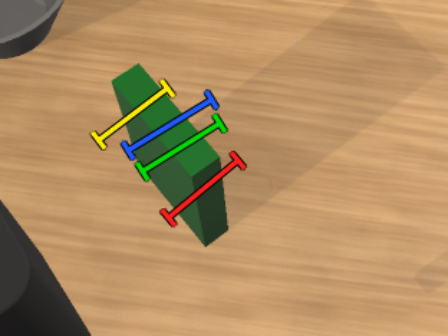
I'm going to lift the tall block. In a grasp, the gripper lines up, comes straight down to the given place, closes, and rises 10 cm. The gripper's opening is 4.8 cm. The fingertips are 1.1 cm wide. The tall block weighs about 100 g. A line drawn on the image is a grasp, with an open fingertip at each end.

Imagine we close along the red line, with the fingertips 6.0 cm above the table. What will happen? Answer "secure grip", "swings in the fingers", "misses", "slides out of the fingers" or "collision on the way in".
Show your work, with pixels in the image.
Open fingertips: [168, 217] and [237, 160]
Way in: clear.
The fingers overlap it by 3.8 cm from their tips.
Width at the pads: 1.7 cm
Once gripped, the pads press on it head-on.
Weight: about 100 g
Center of mass: [174, 161], 2.8 cm horizontally from the middle of where it's gripped
The pads can hold that.
Answer: secure grip
